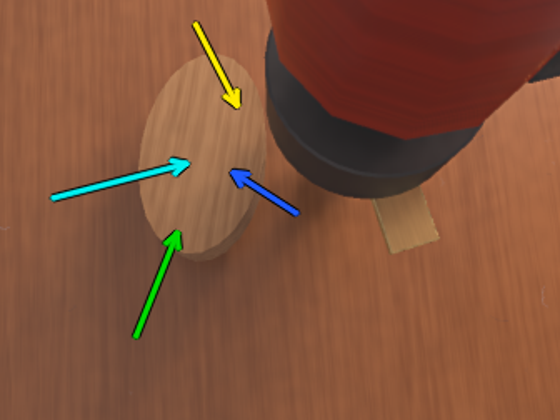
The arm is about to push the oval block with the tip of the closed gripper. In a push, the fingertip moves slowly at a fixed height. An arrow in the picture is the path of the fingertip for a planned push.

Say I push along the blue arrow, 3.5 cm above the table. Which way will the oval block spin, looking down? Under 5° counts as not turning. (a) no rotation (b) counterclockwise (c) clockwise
a
